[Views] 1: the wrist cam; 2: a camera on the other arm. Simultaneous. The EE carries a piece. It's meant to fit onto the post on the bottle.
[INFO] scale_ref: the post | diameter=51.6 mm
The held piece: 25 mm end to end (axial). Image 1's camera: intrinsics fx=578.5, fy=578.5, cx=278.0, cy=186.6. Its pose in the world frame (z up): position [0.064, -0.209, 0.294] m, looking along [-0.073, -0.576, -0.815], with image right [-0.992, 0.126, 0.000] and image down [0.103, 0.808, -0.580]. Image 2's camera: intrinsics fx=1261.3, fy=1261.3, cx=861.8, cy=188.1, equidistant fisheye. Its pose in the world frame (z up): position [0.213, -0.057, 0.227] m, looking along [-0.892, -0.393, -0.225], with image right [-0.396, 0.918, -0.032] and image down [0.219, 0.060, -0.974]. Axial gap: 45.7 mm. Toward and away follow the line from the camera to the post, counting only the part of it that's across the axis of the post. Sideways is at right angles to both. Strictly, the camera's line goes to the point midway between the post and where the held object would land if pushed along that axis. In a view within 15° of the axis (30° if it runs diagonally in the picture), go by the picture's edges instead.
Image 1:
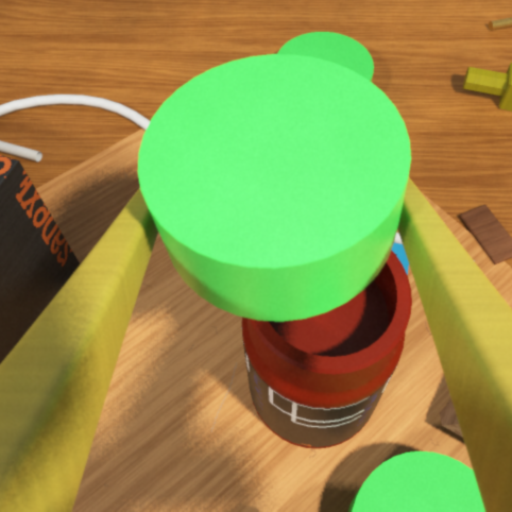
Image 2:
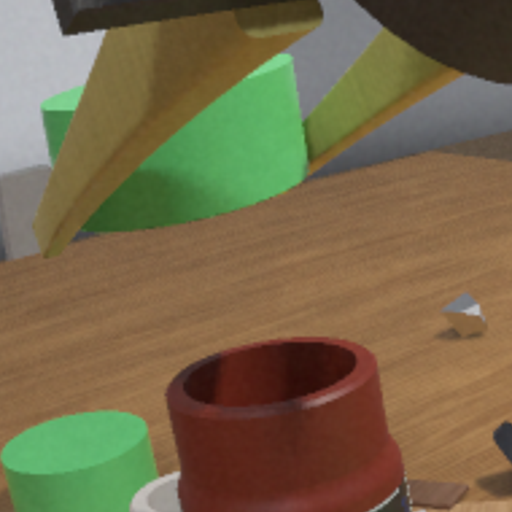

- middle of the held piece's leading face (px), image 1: (279, 211)
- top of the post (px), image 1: (328, 289)
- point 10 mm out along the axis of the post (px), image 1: (330, 274)
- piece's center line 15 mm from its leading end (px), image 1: (275, 174)
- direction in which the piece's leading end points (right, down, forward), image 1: [0.06, 0.58, 0.81]
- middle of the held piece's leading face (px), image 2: (185, 192)
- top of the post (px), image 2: (269, 372)
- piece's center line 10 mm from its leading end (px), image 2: (177, 147)
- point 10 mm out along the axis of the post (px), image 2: (262, 331)
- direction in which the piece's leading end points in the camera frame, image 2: [0.06, 0.96, 0.27]
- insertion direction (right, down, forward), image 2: [0.03, 0.97, 0.22]
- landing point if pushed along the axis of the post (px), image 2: (219, 393)
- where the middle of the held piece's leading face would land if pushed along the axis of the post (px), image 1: (279, 292)

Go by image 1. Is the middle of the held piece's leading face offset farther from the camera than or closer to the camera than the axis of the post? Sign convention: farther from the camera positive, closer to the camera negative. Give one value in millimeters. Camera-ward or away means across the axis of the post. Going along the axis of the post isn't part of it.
-3

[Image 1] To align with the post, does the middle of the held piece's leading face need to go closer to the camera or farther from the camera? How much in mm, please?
3 mm farther

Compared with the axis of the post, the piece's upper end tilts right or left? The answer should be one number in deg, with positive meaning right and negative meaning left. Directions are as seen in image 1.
-3.2

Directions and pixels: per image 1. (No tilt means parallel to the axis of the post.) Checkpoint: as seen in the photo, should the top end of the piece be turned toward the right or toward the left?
right

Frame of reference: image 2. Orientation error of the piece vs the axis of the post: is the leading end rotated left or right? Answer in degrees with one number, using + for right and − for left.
2.8

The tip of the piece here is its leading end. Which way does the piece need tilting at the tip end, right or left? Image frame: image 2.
Left
